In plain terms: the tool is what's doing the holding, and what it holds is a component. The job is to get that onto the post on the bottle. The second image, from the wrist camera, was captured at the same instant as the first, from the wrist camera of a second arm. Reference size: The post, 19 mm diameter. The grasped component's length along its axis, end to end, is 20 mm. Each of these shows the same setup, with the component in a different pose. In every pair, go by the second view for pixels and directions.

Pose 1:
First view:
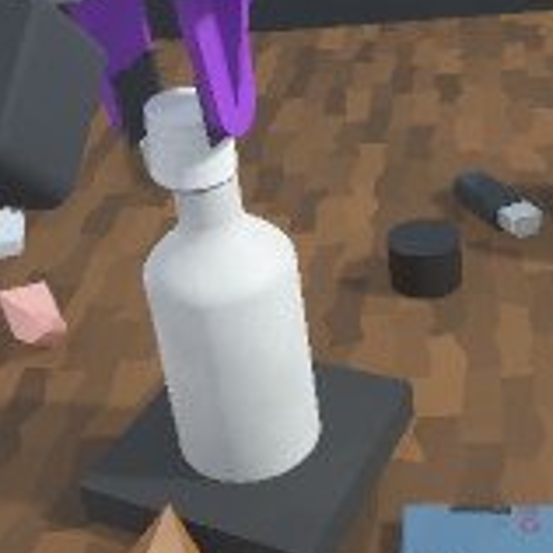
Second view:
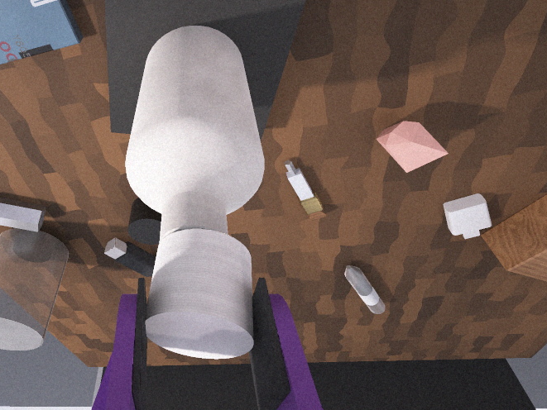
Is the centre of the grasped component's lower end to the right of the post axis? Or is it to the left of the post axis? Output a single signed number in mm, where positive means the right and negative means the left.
3
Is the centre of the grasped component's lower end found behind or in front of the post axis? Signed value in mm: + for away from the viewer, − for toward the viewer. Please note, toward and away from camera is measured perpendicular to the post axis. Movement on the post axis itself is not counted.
0
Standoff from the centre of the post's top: 3 mm

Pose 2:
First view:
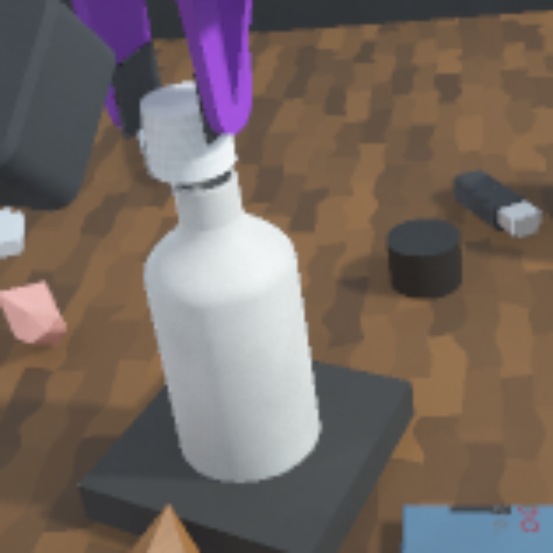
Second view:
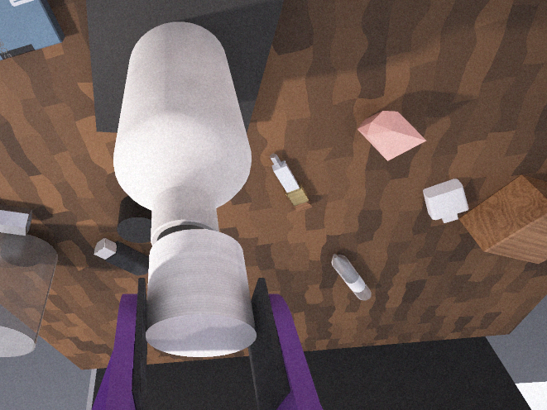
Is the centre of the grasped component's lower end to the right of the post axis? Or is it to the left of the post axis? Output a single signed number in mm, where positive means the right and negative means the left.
3
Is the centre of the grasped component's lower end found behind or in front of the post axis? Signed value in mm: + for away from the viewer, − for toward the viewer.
0
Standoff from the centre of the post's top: 4 mm

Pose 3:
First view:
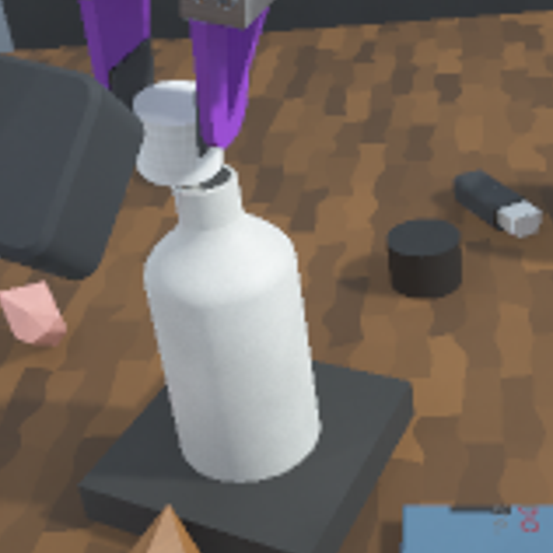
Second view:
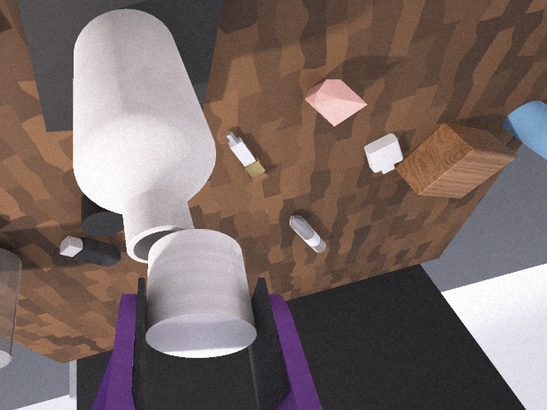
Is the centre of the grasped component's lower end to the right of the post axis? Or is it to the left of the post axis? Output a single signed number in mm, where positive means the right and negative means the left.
8
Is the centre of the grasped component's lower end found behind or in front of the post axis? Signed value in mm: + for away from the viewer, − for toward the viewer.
2
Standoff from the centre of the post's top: 3 mm
